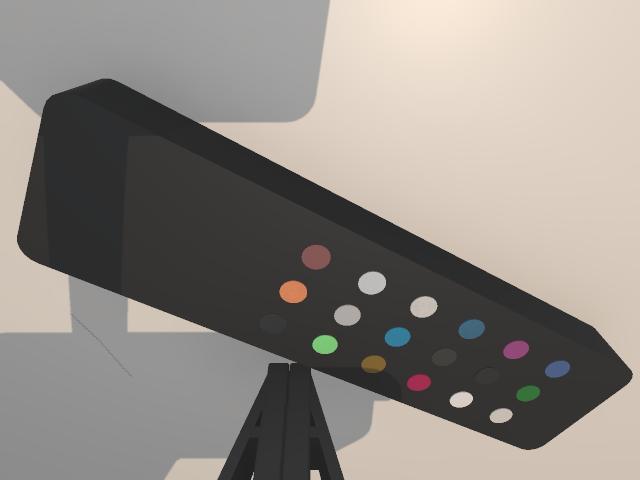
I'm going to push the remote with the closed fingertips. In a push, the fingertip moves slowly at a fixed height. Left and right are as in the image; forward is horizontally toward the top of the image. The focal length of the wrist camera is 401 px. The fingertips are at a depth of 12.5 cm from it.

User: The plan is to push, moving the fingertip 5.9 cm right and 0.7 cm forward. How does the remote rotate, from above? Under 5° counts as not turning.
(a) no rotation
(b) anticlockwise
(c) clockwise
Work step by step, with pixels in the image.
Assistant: The push goes from (290, 379) to (484, 363).
In the image, it goes mostly right.
The center of mass is at (357, 299). Projected to the push's height, it's at (358, 309).
The push's line passes below the center of mass.
Pushing right, below the center of mass, turns it counterclockwise.
Answer: b
